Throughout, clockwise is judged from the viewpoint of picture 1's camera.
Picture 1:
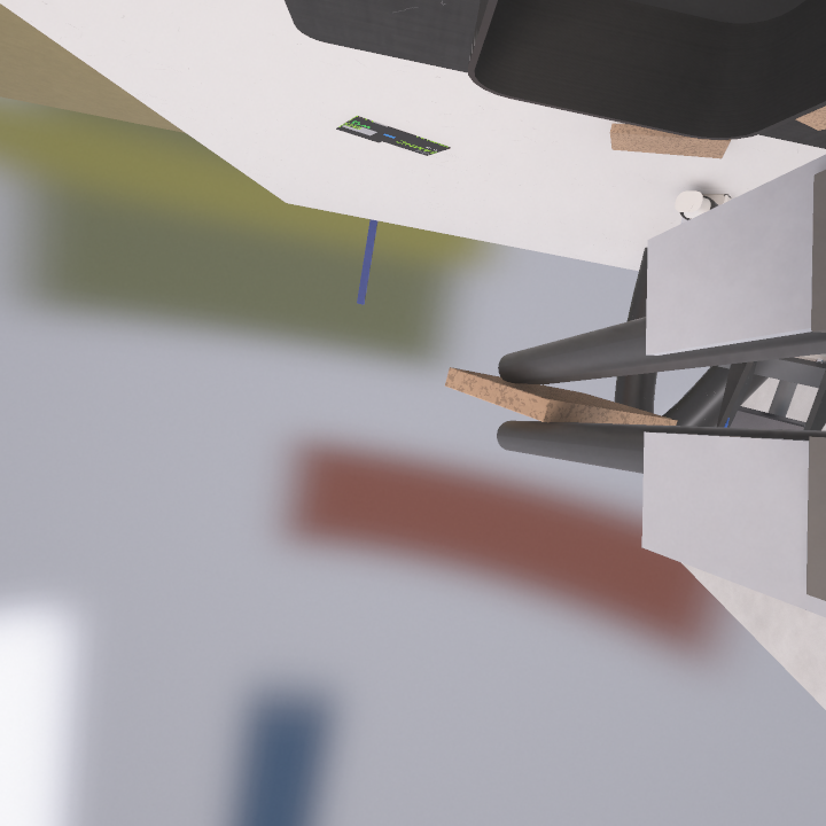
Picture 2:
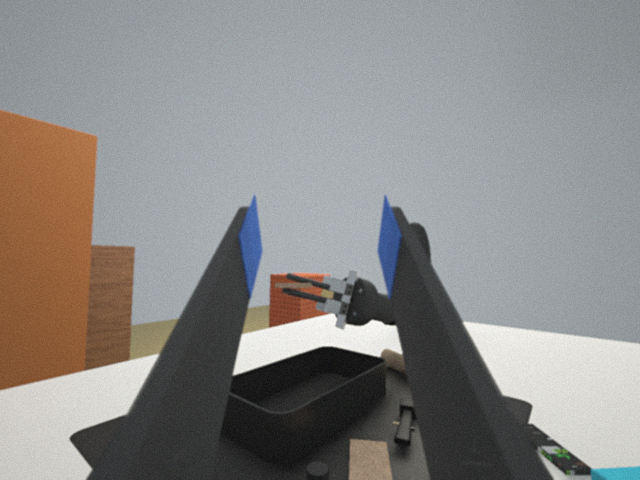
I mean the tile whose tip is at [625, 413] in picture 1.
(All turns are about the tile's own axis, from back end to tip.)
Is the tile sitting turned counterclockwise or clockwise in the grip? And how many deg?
16° clockwise

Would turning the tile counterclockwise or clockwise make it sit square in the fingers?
Counterclockwise

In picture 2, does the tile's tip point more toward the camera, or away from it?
Toward
